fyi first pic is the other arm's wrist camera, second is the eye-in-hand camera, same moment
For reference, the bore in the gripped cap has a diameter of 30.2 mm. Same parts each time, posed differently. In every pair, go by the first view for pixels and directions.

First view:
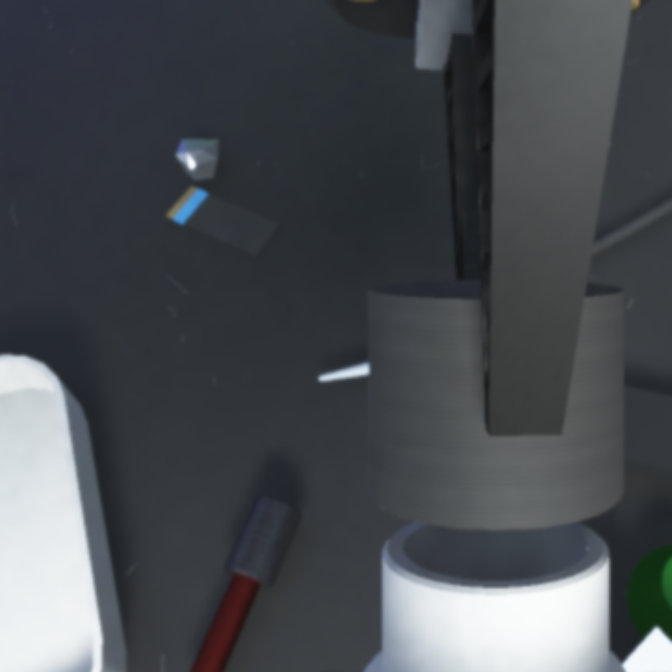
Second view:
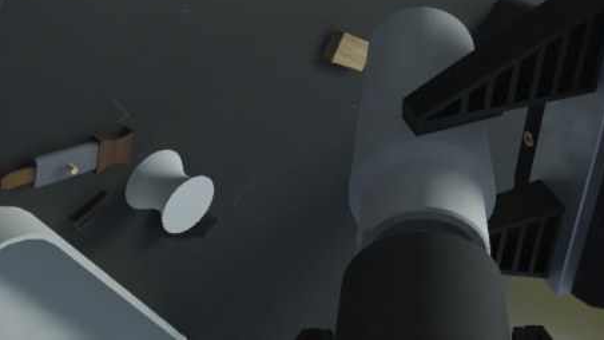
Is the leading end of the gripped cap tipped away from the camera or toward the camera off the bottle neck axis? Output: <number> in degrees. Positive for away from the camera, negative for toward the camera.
0

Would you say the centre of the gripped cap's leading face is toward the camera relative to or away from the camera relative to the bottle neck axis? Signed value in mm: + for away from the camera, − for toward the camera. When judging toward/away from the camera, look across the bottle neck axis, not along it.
0

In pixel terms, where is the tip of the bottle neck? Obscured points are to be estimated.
x=495, y=543

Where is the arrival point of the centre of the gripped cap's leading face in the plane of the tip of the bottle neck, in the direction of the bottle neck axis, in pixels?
x=495, y=543

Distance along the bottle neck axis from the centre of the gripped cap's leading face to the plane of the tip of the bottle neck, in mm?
7 mm

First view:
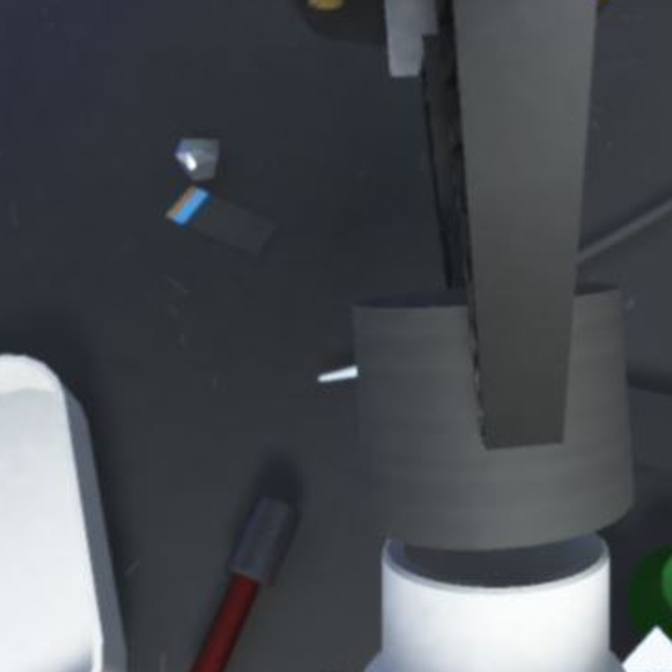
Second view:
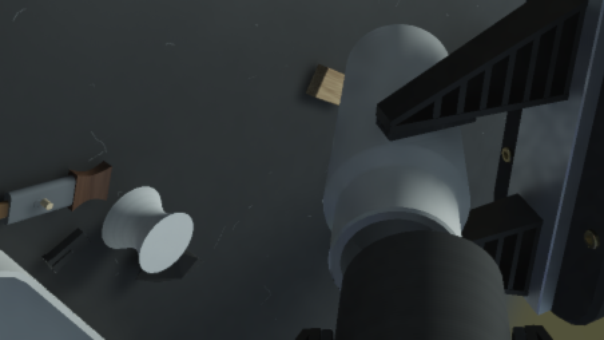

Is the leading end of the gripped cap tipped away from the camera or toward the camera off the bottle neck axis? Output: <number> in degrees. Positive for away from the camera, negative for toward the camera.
-1

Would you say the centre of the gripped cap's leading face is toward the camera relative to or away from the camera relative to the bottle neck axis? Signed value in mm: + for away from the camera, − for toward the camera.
-5

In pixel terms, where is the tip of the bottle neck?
x=495, y=543

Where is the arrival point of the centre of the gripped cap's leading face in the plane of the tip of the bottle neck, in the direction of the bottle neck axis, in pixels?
x=499, y=559

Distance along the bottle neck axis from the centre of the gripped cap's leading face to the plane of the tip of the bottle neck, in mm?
7 mm

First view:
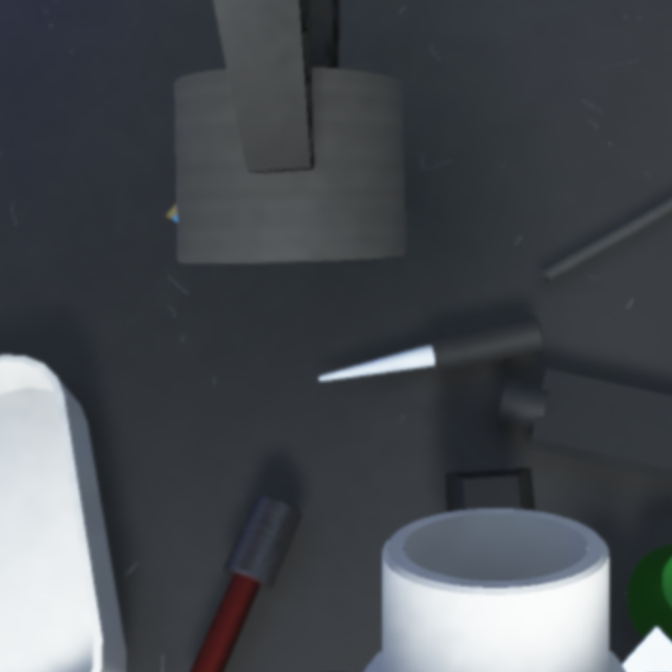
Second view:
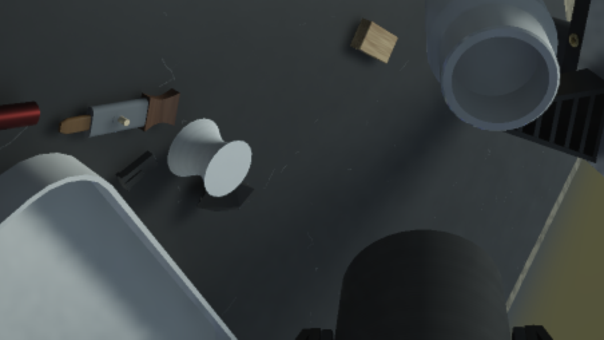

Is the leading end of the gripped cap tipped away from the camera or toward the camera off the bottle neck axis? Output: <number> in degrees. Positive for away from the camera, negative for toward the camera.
0

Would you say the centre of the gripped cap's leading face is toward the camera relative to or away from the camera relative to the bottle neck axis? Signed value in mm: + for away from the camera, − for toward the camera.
20

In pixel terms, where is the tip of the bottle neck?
x=495, y=543

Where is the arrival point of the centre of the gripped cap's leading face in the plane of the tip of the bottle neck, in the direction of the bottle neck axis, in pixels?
x=293, y=503

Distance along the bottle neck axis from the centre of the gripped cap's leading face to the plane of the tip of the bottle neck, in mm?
37 mm

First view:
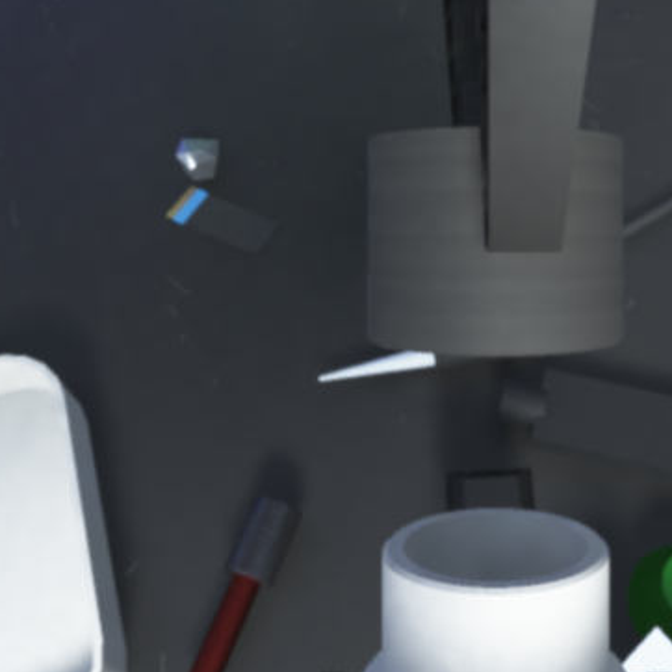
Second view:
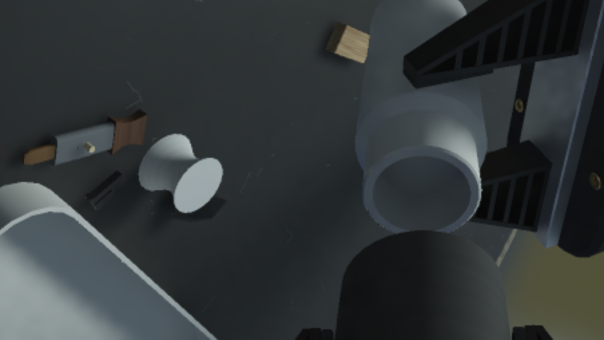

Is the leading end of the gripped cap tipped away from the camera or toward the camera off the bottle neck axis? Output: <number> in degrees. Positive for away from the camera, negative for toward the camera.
0

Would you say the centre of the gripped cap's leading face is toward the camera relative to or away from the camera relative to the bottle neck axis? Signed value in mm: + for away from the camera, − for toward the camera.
0

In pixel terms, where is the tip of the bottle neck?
x=495, y=543

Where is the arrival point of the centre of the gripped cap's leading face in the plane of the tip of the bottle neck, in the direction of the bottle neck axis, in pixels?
x=495, y=543

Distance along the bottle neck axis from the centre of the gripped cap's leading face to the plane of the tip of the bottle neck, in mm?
27 mm

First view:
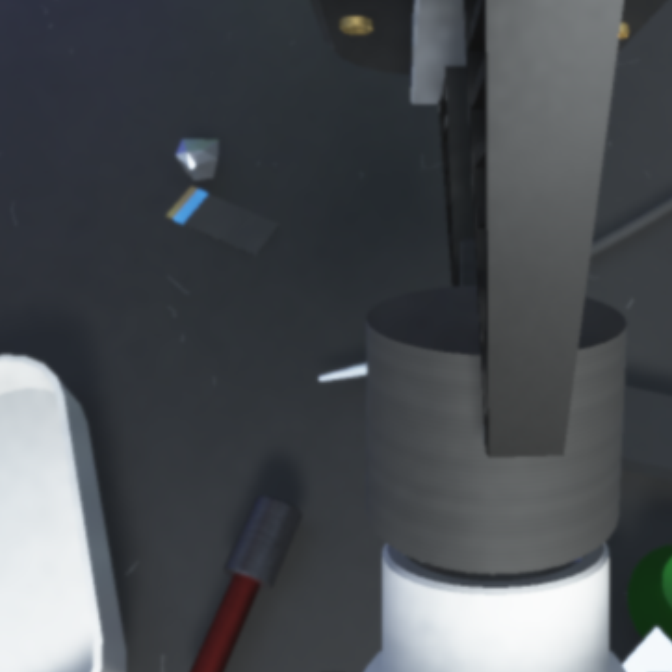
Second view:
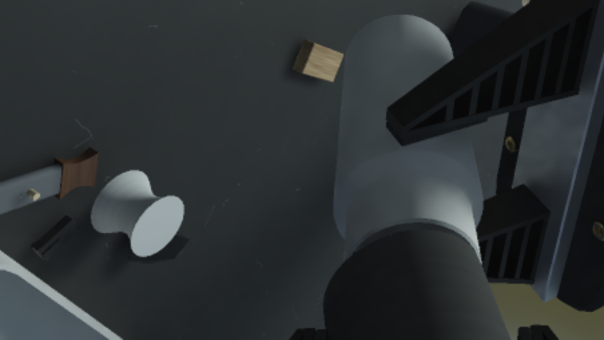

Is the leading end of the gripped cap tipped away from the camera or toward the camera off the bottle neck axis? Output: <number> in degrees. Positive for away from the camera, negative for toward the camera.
9

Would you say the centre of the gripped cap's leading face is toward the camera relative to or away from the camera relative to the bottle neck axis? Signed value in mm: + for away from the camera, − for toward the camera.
2

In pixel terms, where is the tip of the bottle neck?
x=495, y=543

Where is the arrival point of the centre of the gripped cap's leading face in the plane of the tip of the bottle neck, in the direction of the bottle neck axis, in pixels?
x=492, y=538

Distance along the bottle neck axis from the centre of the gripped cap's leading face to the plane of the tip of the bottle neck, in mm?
4 mm

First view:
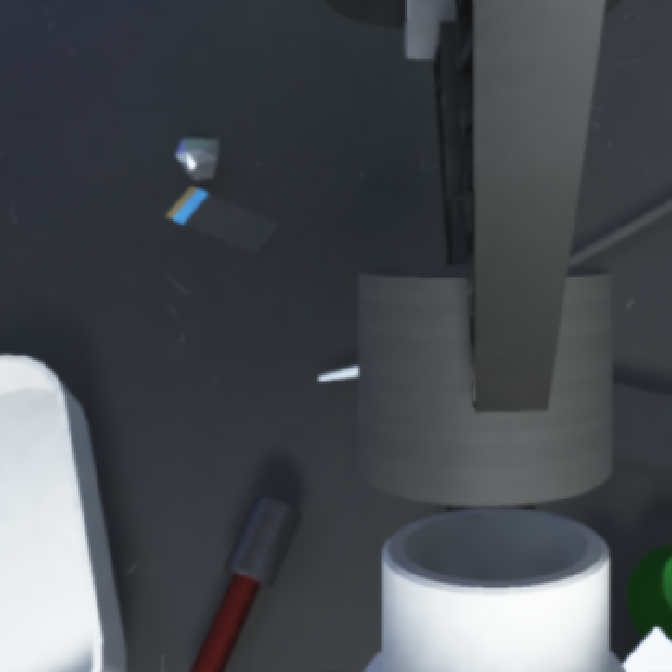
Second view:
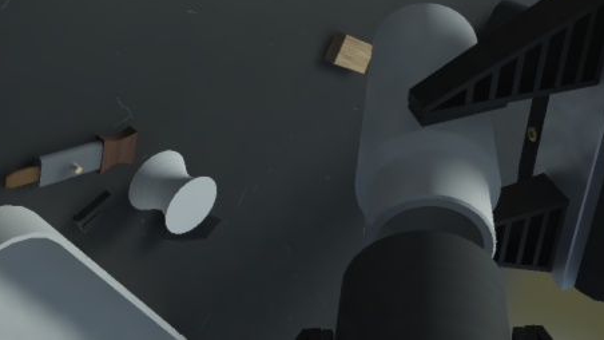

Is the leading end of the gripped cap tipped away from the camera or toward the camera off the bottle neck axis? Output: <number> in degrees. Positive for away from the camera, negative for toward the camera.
0

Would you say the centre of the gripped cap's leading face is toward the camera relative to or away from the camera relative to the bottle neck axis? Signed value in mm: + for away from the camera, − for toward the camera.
1

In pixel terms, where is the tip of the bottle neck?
x=495, y=543

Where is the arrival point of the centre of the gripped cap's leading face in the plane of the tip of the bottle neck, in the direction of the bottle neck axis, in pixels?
x=485, y=539

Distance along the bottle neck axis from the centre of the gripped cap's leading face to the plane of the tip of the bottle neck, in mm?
10 mm
